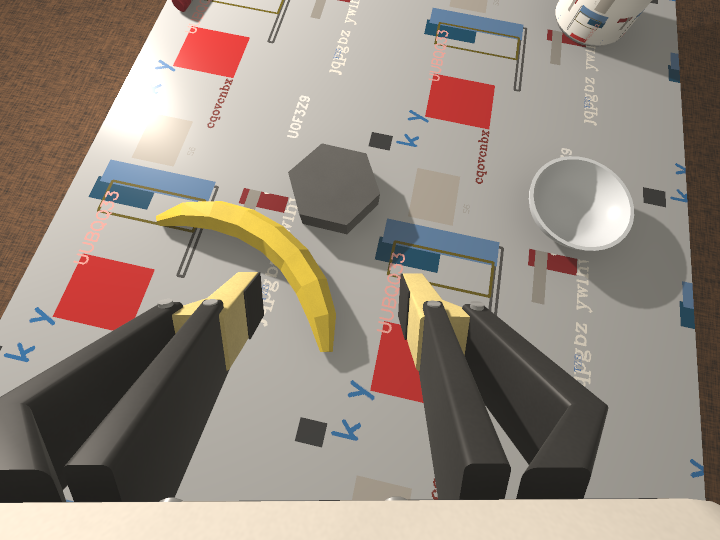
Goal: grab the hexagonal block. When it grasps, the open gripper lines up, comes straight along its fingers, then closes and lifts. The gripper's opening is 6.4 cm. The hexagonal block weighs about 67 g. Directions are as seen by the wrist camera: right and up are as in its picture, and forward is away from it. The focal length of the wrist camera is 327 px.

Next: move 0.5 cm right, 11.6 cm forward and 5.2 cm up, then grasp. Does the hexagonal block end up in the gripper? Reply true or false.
false
